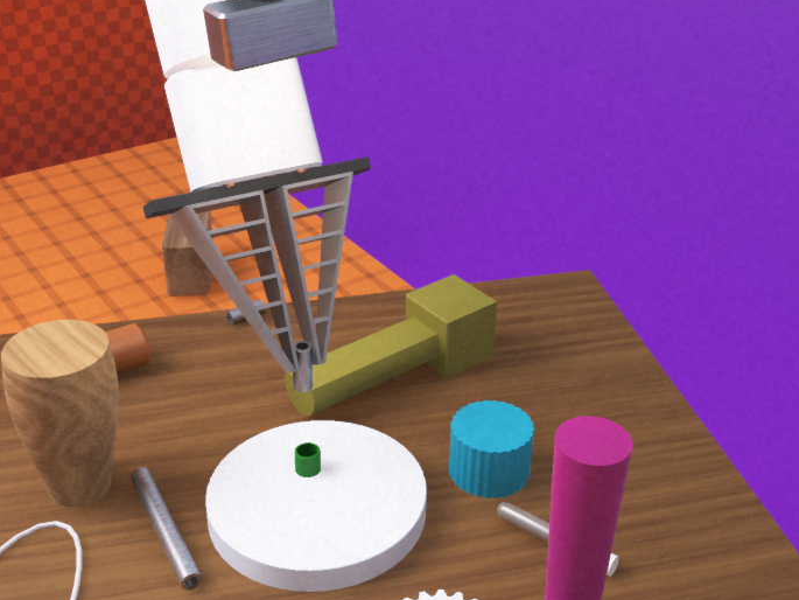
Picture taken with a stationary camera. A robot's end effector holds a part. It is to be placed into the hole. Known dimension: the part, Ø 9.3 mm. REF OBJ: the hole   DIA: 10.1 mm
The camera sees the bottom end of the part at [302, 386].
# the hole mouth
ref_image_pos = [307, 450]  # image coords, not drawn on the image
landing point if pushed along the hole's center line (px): [305, 446]
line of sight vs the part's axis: 55°
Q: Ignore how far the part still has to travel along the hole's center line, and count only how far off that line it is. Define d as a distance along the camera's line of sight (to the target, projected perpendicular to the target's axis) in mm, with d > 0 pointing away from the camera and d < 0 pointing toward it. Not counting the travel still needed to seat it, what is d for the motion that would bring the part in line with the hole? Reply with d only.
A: -2.6
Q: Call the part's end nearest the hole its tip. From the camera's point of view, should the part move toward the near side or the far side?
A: Toward the near side.
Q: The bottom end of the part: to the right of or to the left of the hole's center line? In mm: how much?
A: 1.0 mm left
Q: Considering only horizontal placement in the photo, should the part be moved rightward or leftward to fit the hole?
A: It should be moved rightward.
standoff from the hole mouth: 36.1 mm
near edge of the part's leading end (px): [302, 392]
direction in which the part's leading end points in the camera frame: [-0.06, 0.87, 0.48]
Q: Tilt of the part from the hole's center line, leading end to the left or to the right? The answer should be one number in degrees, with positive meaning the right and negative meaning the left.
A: -1
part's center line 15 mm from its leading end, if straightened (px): [301, 360]
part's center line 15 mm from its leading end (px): [302, 359]
